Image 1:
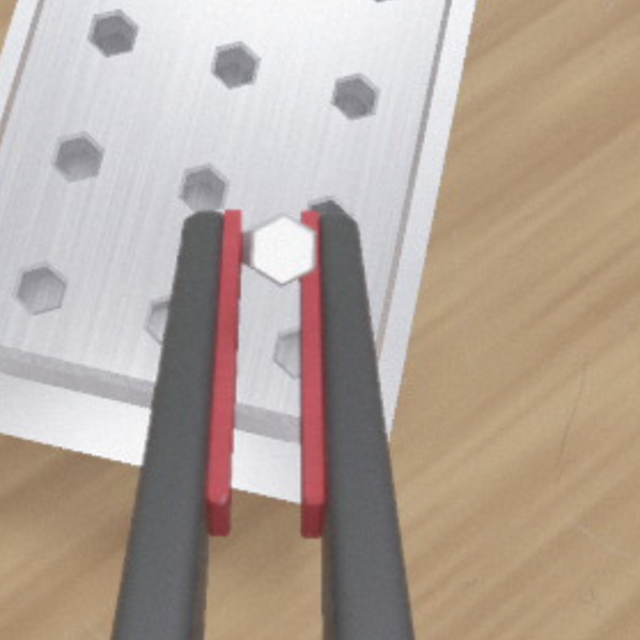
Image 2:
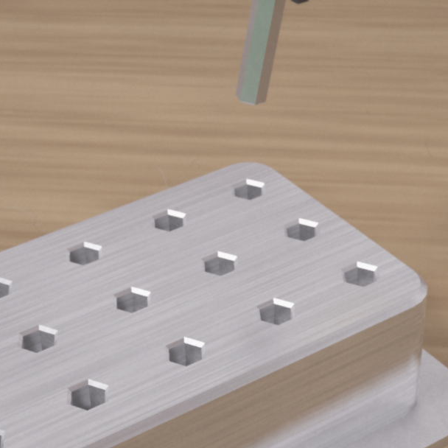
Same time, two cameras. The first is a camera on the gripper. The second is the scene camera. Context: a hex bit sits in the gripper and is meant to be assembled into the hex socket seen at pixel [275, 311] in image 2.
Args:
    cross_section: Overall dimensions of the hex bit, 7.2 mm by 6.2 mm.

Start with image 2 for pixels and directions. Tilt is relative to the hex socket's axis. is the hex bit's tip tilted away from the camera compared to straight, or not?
no

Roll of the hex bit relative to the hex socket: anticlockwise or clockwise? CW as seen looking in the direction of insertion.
anticlockwise

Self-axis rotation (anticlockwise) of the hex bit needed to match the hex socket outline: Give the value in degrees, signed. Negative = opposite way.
-11.9

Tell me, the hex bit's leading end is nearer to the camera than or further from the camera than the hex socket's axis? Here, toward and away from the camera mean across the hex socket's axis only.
further

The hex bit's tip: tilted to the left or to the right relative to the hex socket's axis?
left

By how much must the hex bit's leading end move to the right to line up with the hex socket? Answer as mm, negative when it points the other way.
5.3
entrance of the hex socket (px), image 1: x=77, y=156
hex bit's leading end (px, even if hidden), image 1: x=258, y=247
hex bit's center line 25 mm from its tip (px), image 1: x=268, y=248
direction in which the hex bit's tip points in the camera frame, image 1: [-0.07, 0.00, 1.00]
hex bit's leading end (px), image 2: x=250, y=99
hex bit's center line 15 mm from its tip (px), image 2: x=262, y=36
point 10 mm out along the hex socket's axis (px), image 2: x=275, y=274
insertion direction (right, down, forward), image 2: [0.04, 0.80, 0.59]
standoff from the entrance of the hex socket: 33.1 mm
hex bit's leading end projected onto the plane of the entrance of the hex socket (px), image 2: x=252, y=221
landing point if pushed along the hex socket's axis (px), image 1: x=238, y=291

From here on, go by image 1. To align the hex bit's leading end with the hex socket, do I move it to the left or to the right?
left

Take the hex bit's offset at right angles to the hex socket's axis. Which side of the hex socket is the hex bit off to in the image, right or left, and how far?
Right, 27.9 mm

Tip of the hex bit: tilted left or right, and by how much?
Right by 2.8°

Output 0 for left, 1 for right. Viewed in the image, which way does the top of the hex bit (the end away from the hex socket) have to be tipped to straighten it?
1
